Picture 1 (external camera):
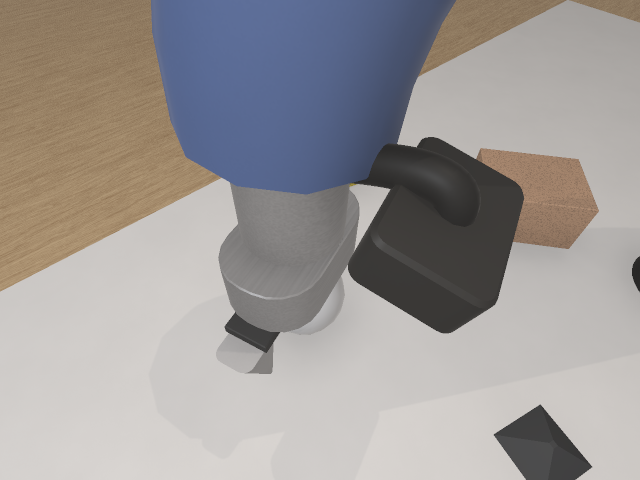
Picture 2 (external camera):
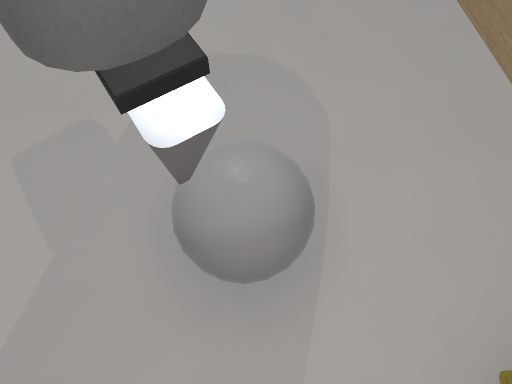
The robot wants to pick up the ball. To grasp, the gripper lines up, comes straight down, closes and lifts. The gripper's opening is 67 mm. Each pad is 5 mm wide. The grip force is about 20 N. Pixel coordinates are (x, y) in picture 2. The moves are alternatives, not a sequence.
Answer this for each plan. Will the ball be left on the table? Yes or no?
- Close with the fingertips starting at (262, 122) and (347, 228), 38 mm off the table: Yes
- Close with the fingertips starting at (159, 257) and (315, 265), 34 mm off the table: Yes
